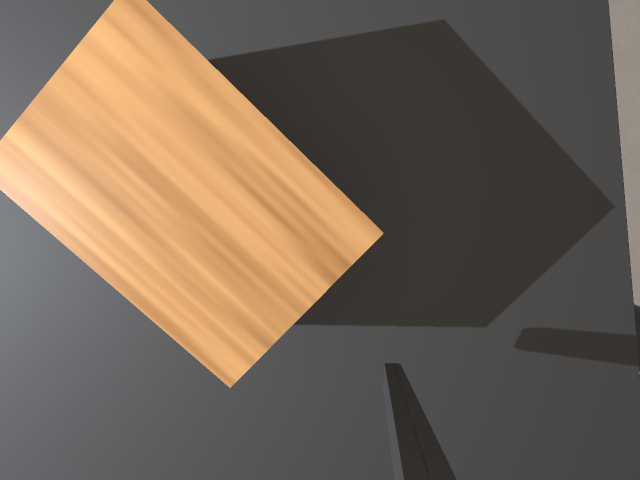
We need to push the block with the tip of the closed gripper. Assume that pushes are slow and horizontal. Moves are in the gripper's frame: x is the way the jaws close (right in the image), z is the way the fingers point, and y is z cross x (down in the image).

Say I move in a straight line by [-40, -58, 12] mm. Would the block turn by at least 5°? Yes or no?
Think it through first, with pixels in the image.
The push goes from [390, 372] to [268, 191].
In the image, it goes mostly up.
The center of mass is at [212, 200]. Projected to the push's height, it's at [205, 200].
The push's line passes right of the center of mass.
Pushing up, right of the center of mass, turns it counterclockwise.
Answer: Yes
